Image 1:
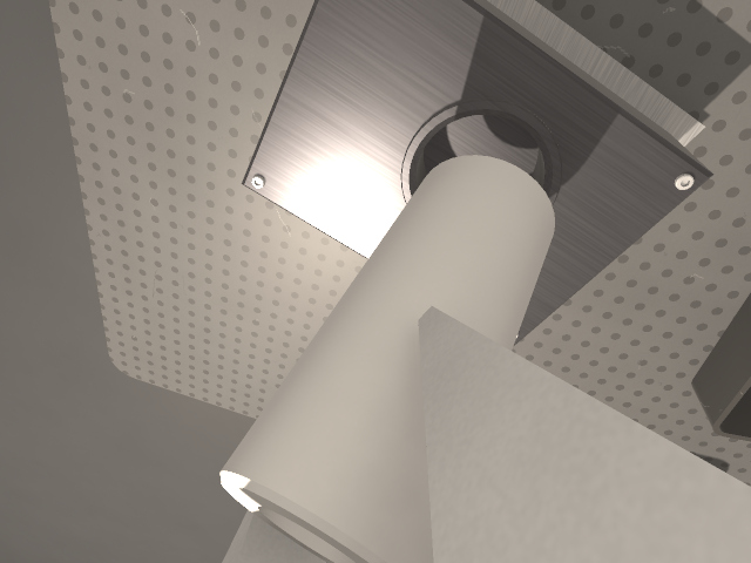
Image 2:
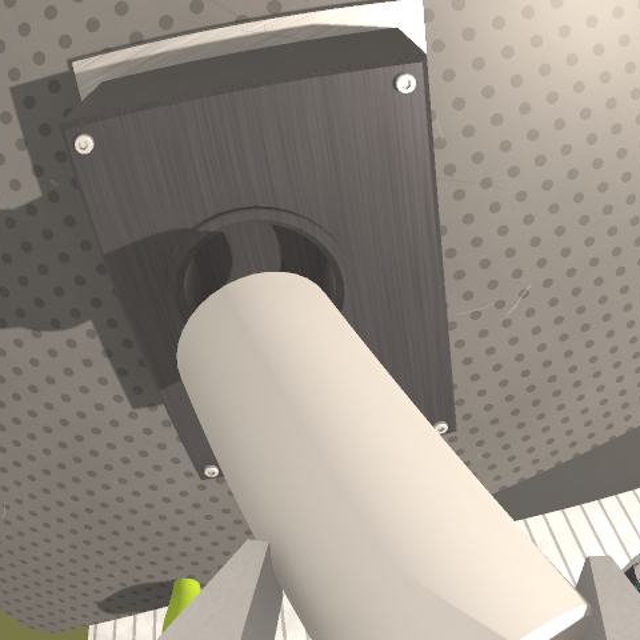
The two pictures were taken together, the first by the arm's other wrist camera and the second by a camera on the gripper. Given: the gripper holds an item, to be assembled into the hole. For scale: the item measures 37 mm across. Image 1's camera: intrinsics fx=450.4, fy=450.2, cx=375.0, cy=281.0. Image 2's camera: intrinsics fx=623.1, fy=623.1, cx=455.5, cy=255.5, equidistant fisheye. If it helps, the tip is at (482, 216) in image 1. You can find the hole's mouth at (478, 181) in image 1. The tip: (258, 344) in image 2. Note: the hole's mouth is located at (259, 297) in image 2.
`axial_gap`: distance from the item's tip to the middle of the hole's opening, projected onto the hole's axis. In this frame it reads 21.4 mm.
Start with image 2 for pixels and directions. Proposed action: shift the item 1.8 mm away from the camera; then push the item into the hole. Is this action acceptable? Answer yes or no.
No. Tilt the item's rear end 20.9° left and 2.1° toward the camera, pivoting on its tip. Then make that move, and slide it straight in.
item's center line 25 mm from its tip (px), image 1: (448, 281)
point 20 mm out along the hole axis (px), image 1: (477, 210)
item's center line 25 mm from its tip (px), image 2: (305, 422)
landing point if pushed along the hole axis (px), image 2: (258, 291)
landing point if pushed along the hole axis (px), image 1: (482, 185)
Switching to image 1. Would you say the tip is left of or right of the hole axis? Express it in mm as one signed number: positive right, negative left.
+1.4
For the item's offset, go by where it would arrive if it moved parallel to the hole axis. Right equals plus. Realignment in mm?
-1.4 mm
